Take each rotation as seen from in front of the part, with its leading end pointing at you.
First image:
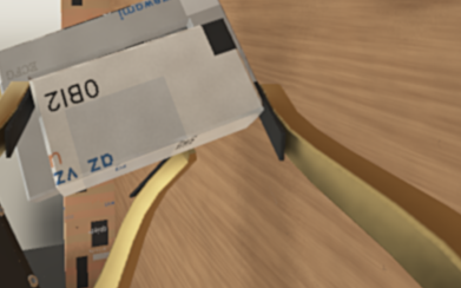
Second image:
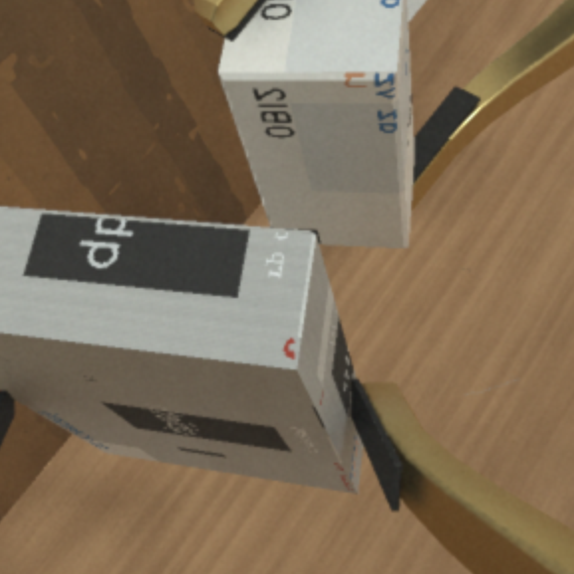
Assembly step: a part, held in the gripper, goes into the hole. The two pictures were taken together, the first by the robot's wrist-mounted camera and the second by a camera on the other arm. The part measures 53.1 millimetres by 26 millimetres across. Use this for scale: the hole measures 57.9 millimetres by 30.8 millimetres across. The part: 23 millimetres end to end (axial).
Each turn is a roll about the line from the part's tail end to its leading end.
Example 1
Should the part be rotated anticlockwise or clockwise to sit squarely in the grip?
Anticlockwise
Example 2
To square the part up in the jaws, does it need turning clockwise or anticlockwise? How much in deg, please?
20.6 degrees anticlockwise
